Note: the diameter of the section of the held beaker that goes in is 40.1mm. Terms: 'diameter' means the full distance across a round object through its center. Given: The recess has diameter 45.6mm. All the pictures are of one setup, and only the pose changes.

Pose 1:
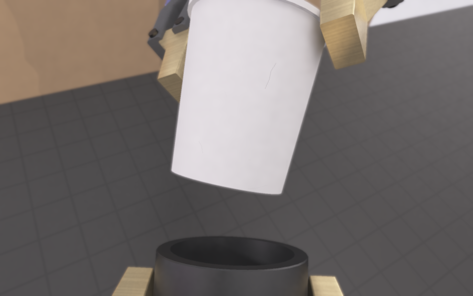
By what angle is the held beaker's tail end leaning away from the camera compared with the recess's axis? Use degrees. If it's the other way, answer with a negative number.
-5
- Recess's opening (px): (232, 249)
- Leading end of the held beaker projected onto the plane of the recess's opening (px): (223, 252)
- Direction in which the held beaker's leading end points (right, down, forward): [-0.20, 0.98, -0.01]

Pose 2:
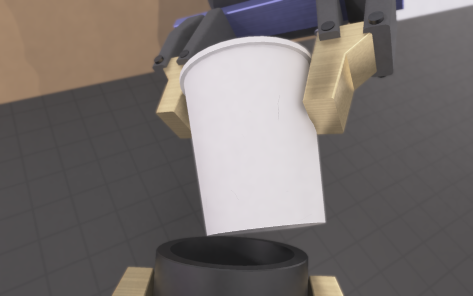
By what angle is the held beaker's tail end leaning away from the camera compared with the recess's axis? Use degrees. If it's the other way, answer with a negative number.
+11
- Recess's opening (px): (232, 249)
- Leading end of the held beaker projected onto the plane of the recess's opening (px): (264, 257)
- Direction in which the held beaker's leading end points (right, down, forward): [0.10, 0.95, -0.29]

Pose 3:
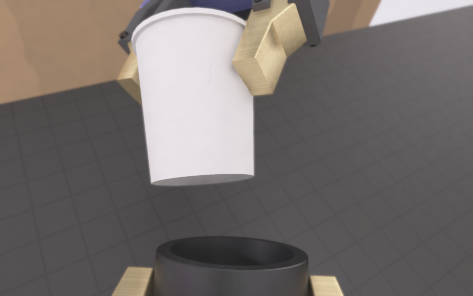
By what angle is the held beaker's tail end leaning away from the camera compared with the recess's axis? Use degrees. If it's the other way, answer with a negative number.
+5
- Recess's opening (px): (232, 249)
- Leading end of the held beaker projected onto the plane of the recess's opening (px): (199, 244)
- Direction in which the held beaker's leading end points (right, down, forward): [0.08, 0.98, -0.18]

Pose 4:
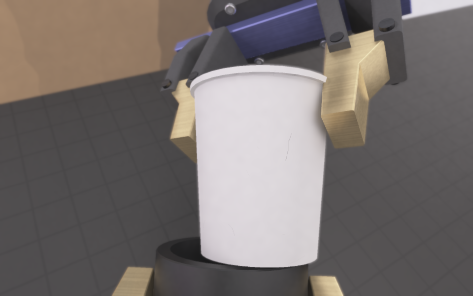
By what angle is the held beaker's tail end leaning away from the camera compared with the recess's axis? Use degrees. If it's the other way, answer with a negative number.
+1
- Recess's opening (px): (232, 249)
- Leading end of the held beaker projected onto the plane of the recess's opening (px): (258, 254)
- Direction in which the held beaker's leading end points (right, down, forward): [-0.02, 0.99, -0.11]

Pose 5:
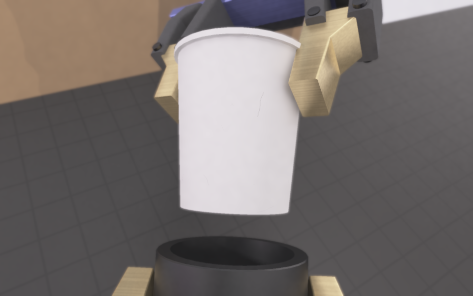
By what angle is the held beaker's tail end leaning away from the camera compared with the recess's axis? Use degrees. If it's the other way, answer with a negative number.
0
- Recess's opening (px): (232, 249)
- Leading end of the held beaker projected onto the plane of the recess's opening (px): (232, 249)
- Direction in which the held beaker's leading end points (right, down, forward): [-0.05, 0.99, -0.10]

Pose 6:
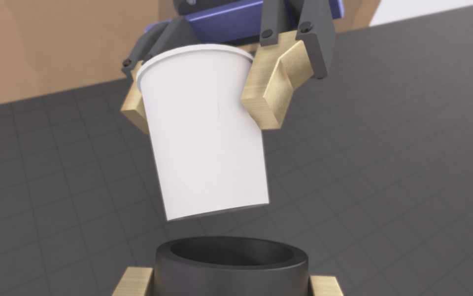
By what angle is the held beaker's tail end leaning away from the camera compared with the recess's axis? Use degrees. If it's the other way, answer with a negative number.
+7
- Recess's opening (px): (232, 249)
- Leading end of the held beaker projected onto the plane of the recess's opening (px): (217, 245)
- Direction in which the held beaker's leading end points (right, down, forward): [0.17, 0.96, -0.22]
